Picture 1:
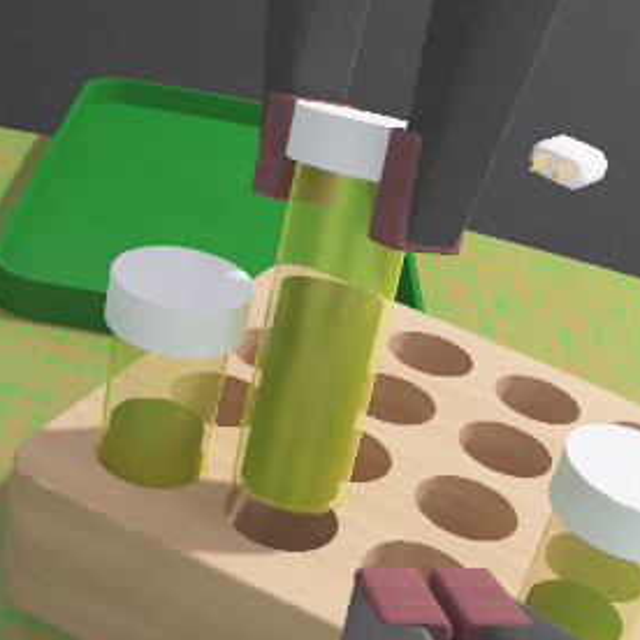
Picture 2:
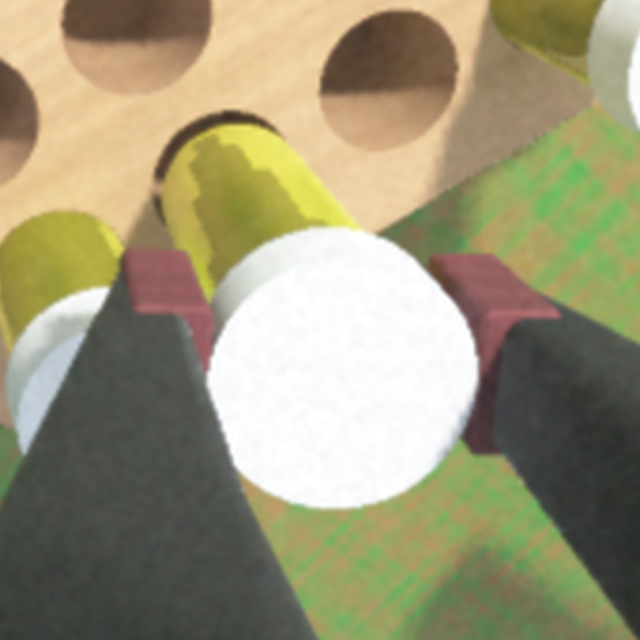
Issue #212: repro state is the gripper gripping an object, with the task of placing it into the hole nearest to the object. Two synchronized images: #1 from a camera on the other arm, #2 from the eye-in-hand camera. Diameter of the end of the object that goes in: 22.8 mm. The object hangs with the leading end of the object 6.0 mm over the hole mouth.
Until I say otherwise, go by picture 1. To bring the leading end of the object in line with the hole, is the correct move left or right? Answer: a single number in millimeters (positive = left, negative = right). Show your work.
Leading end at [287, 491], hole at [281, 514]
Gap along the axis ≈ 6.0 mm
Pushed straight in, it lands at [280, 515]
Its miss has a component of 0.5 px left
Scale that way ≈ 5.01 px/mm
Offset = 0.5 / 5.01 = 0.1 mm
=> -0.1

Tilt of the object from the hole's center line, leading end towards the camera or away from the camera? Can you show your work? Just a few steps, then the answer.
If it were straight, the object would be seen about 56° from end-on
It's seen about 69° from end-on
Its back end leans 69 - 56 = 13° away from the camera, so its leading end points towards the camera
=> towards
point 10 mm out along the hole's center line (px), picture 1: [291, 474]
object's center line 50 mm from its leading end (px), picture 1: [343, 245]
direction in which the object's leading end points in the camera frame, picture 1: [-0.18, 0.89, 0.42]
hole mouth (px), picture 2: [222, 180]
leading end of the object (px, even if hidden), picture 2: [234, 195]
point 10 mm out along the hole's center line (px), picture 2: [242, 204]
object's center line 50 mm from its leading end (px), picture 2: [296, 304]
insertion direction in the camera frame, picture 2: [-0.18, -0.40, 0.90]
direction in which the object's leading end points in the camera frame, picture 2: [-0.01, -0.28, 0.96]
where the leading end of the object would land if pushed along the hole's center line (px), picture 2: [222, 181]

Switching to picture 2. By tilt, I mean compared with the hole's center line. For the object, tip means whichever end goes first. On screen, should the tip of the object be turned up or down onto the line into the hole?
up

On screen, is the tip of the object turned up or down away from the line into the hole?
down
